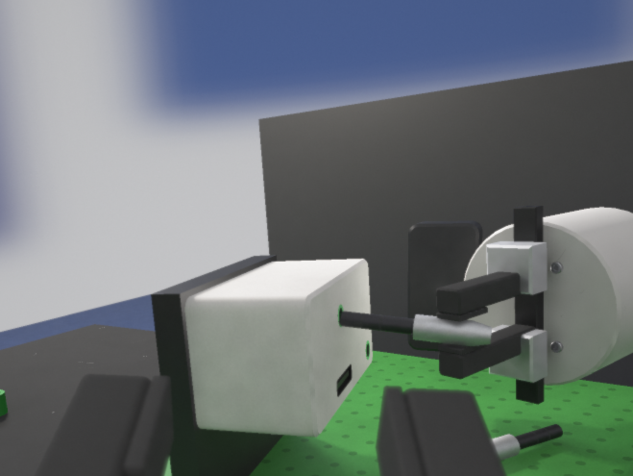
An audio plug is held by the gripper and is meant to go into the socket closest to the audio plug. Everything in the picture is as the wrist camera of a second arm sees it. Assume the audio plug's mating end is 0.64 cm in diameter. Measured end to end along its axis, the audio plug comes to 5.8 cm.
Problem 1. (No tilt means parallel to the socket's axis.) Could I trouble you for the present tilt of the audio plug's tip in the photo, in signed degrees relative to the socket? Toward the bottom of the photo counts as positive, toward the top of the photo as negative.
-6°

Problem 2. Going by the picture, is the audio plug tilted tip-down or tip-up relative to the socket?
tip-up

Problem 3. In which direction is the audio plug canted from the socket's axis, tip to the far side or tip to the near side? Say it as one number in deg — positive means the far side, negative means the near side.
-1

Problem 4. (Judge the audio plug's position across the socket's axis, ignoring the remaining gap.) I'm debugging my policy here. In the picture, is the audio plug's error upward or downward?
Downward

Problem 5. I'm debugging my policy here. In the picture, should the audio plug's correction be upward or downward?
Upward
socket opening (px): x=340, y=315
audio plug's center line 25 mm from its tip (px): x=402, y=325
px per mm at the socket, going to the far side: 0.6

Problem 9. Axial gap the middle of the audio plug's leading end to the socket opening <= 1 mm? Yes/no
yes
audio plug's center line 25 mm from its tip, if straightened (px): x=402, y=318
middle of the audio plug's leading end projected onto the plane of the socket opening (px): x=339, y=318
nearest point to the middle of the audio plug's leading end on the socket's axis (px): x=341, y=315
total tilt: 6 degrees
